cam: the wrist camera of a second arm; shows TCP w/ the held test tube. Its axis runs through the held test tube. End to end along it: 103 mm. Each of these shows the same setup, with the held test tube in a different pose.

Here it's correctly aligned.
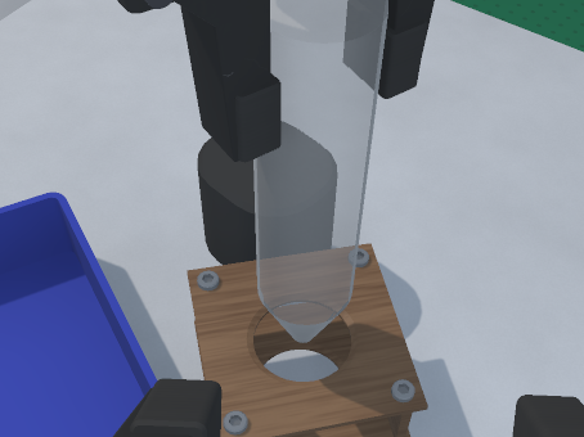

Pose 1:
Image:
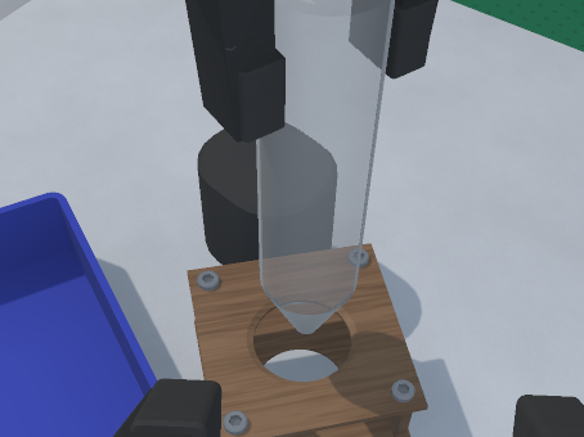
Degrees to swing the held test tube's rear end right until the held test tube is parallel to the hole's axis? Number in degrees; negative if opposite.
0
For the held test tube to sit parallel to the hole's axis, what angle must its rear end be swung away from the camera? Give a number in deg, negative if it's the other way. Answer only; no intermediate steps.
0
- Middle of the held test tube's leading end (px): (306, 325)
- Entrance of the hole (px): (302, 337)

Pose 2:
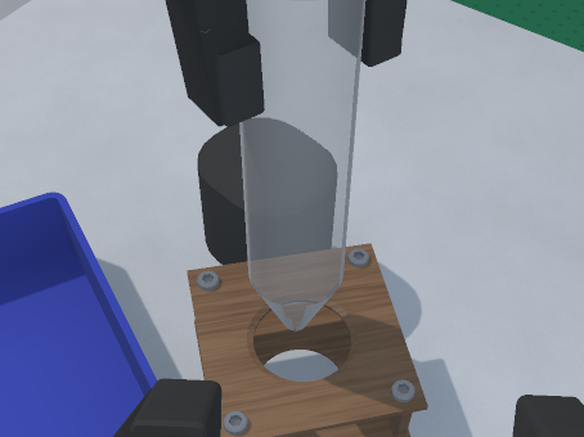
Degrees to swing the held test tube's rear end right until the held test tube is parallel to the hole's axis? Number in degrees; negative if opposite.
1
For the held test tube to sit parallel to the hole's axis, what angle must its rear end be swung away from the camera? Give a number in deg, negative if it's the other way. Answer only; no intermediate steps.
-3
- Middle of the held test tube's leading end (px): (295, 322)
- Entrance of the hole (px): (302, 337)
